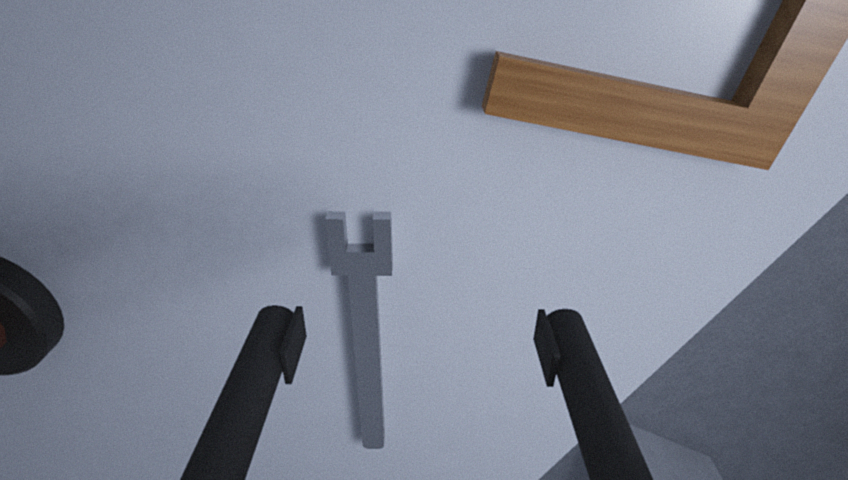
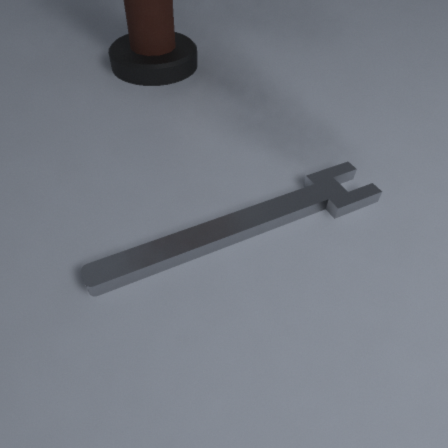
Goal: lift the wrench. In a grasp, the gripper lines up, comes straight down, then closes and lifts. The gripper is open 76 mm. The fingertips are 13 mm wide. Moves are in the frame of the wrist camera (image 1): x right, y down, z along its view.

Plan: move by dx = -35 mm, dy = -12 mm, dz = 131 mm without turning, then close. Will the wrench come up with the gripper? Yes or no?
Yes

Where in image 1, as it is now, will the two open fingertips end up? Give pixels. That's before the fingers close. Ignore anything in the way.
(299, 265) and (426, 266)
